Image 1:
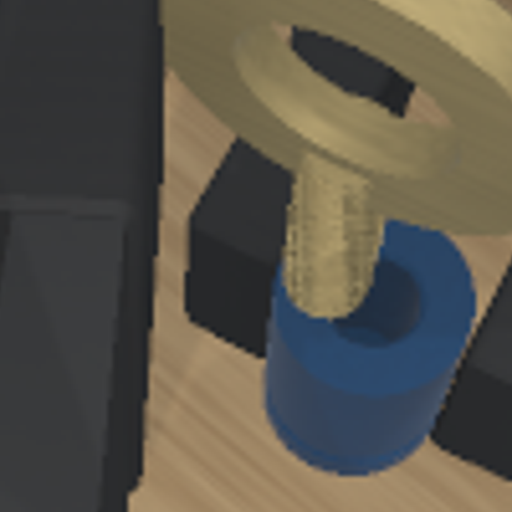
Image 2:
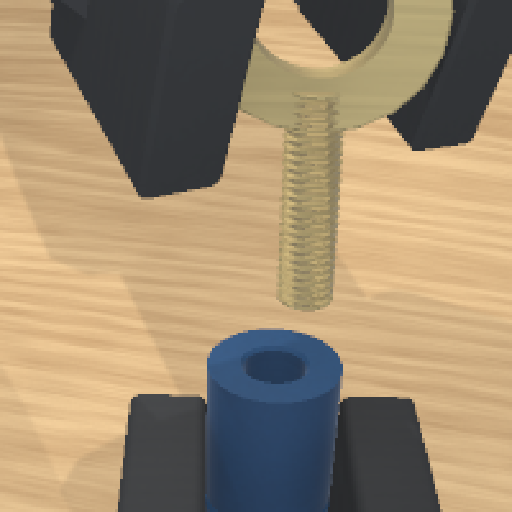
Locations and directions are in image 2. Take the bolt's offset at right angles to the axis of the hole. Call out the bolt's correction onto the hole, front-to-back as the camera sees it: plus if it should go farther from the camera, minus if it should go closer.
-2.8 mm

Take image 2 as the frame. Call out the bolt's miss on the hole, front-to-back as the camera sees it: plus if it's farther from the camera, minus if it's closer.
+2.8 mm

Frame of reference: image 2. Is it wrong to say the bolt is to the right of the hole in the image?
No
